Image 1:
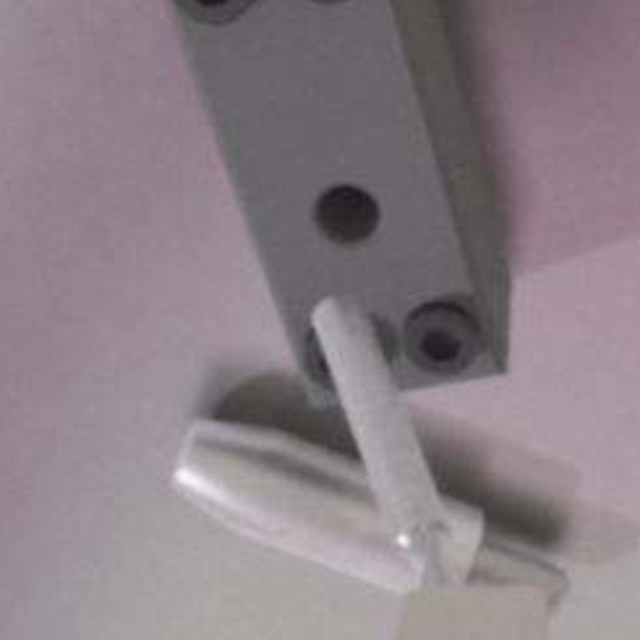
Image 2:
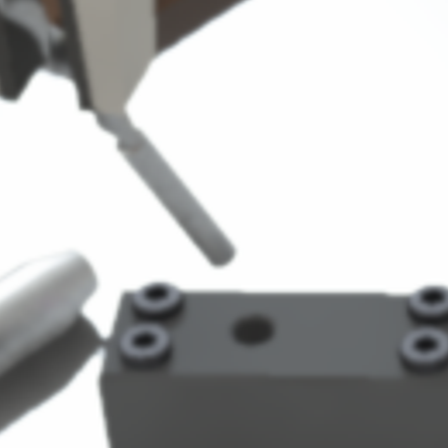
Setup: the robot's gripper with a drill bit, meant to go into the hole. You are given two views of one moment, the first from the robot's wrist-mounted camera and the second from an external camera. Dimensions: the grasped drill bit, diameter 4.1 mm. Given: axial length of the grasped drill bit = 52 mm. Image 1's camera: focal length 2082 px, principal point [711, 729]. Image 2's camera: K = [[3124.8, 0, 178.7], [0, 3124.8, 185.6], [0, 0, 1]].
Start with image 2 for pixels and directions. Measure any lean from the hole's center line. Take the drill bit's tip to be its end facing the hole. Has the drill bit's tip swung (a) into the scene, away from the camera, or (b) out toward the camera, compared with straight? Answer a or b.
a

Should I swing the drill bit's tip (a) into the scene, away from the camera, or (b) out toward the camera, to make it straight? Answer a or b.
b

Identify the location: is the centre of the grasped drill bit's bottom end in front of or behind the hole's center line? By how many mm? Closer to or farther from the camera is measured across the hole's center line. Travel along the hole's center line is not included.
1 mm behind

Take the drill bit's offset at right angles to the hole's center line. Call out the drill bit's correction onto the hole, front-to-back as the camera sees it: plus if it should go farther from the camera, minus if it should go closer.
-1 mm

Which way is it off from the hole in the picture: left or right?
Left

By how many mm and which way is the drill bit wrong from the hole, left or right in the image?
2 mm left

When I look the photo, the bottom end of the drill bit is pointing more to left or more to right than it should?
right
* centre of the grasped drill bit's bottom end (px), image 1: [337, 310]
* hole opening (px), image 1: [348, 215]
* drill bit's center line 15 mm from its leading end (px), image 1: [392, 456]
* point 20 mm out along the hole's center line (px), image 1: [326, 352]
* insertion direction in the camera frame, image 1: [-0.05, -0.68, 0.73]
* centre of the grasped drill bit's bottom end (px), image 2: [225, 257]
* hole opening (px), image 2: [253, 330]
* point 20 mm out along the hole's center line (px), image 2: [235, 193]
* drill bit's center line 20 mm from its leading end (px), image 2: [143, 157]
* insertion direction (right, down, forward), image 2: [0.11, 0.80, 0.59]
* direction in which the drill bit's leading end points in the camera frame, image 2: [0.46, 0.57, 0.68]
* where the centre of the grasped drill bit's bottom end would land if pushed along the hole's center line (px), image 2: [234, 325]
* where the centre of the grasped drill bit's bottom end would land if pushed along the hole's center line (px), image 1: [348, 243]

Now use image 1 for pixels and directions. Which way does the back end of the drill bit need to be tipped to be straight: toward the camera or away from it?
The back end needs to be tipped toward the camera.

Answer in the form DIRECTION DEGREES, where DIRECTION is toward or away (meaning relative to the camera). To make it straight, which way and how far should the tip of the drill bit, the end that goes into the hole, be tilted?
away 12

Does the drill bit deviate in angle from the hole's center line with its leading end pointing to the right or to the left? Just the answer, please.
left

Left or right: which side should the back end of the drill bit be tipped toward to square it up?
Left
